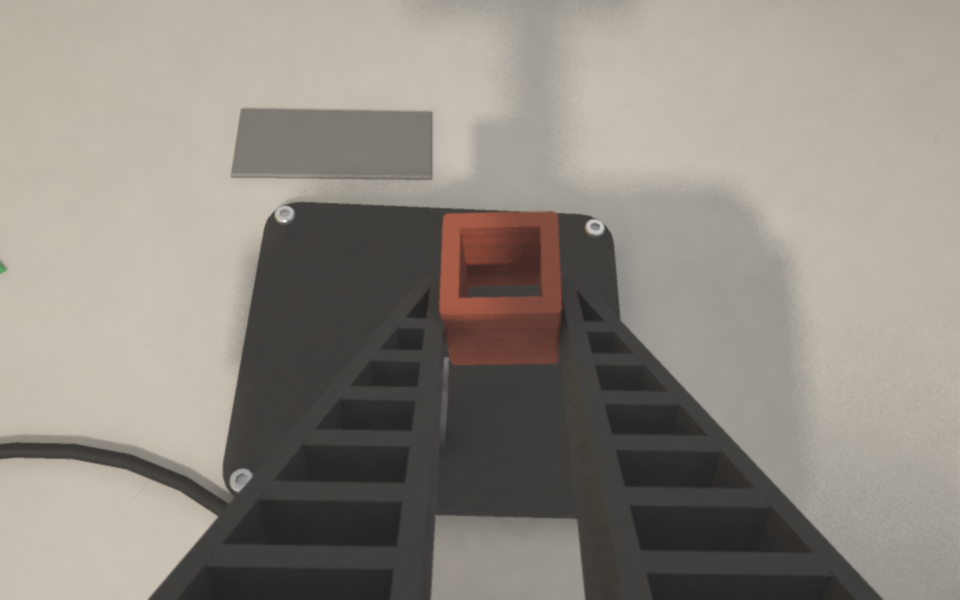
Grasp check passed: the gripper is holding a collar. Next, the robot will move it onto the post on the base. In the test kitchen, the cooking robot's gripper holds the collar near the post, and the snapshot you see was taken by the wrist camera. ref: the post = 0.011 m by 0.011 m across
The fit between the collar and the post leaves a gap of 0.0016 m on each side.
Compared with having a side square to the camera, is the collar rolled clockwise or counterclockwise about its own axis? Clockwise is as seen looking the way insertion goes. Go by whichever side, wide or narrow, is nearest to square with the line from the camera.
Clockwise

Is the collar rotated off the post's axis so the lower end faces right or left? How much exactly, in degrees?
Right, 6.8 degrees

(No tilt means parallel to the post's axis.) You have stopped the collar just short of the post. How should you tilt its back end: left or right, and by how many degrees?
Right, 6.8°

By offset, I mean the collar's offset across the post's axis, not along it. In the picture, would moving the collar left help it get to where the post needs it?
Yes

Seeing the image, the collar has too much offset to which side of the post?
The right

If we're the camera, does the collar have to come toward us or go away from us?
toward us
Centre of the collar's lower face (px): (504, 317)
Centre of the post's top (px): (421, 381)
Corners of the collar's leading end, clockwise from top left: (453, 273), (554, 271), (558, 364), (450, 365)
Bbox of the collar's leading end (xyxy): [450, 271, 558, 365]
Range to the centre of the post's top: 16.2 cm
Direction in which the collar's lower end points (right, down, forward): [0.06, 0.48, 0.88]
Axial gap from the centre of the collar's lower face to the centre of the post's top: 14.1 mm
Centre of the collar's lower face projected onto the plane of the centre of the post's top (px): (498, 348)
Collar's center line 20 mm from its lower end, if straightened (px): (514, 263)
